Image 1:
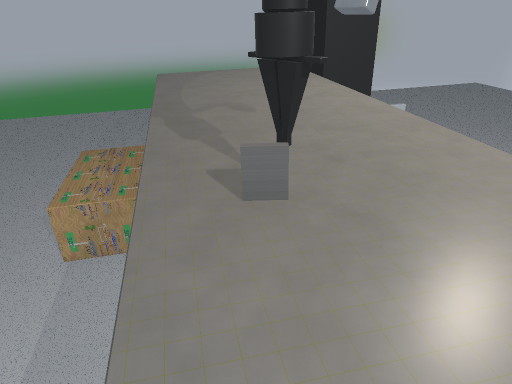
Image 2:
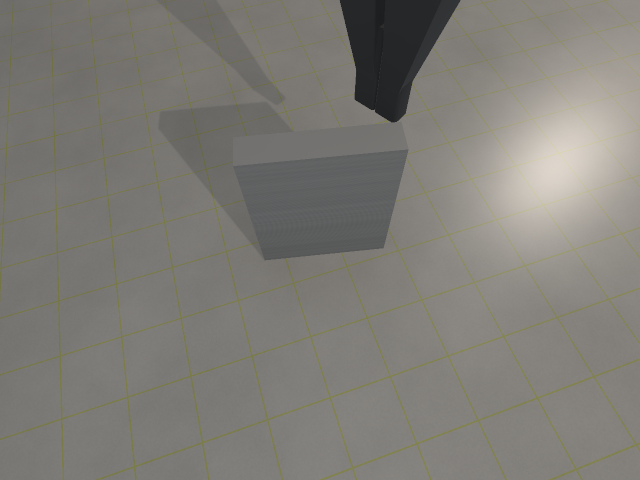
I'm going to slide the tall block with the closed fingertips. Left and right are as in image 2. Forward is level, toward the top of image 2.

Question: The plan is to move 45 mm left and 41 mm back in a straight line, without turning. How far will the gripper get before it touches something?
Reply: About 10 mm
